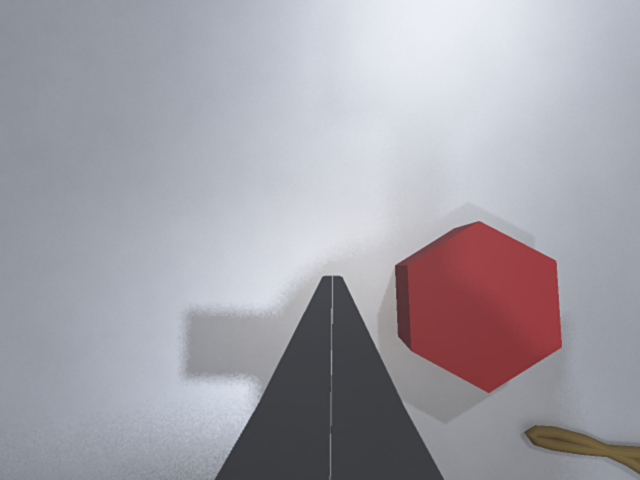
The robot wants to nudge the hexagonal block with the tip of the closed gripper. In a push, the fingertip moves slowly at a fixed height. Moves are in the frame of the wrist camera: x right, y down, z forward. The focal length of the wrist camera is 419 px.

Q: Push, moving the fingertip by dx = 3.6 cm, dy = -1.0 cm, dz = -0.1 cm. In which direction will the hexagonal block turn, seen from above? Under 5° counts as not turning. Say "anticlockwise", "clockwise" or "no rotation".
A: clockwise

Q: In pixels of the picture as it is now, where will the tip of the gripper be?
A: [444, 252]

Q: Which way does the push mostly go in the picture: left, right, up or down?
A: right

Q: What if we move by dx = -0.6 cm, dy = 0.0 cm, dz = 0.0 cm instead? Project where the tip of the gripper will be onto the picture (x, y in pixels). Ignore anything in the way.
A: [315, 282]
